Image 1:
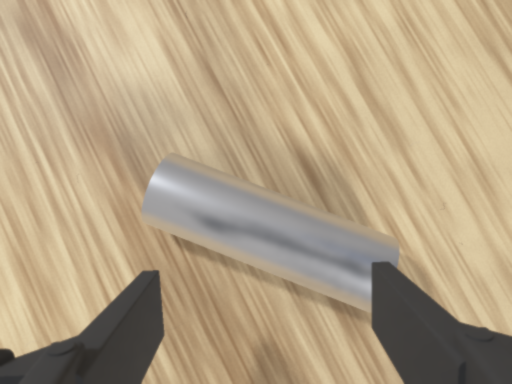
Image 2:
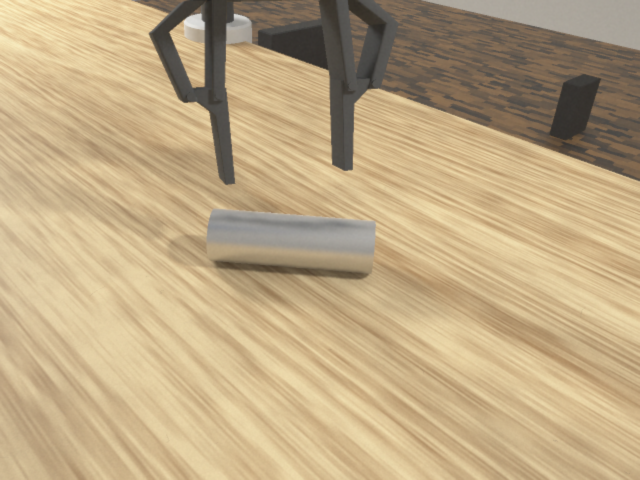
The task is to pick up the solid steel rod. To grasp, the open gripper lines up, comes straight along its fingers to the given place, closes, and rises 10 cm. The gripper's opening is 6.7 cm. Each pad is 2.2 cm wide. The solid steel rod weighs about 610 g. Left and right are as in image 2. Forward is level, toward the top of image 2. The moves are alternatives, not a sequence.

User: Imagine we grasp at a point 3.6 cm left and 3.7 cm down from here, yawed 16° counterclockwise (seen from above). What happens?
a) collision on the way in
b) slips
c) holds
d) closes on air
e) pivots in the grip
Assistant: b

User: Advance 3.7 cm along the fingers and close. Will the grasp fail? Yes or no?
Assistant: Yes

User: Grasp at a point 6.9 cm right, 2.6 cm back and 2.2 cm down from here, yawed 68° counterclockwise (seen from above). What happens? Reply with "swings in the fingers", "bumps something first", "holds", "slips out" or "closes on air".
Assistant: closes on air

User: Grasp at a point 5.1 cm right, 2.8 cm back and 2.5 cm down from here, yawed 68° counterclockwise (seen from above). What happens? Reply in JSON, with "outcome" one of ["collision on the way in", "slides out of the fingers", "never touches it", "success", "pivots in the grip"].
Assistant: {"outcome": "slides out of the fingers"}

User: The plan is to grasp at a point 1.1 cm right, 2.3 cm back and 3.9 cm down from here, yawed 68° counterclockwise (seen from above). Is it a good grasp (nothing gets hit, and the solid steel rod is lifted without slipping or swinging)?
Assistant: Yes.

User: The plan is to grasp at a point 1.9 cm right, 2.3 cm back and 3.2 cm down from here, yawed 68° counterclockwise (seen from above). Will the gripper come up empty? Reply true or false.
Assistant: false

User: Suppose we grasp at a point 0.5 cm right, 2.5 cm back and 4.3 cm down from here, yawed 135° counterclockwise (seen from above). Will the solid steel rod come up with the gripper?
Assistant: No

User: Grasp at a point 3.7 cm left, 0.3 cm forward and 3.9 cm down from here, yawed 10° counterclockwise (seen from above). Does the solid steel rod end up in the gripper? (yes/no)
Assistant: no

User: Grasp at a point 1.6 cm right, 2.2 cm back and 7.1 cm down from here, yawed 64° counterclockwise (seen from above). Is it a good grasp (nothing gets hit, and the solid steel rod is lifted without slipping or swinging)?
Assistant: No.

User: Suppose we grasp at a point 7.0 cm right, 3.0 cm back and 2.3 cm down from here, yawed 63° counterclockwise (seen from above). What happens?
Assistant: The fingers miss it, and close on air.

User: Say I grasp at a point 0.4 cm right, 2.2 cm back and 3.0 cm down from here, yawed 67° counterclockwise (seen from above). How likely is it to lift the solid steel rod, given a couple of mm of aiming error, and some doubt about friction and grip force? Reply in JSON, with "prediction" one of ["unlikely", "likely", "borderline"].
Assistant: {"prediction": "borderline"}

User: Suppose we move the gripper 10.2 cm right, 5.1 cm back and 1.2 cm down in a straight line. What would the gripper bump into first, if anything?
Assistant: Nothing
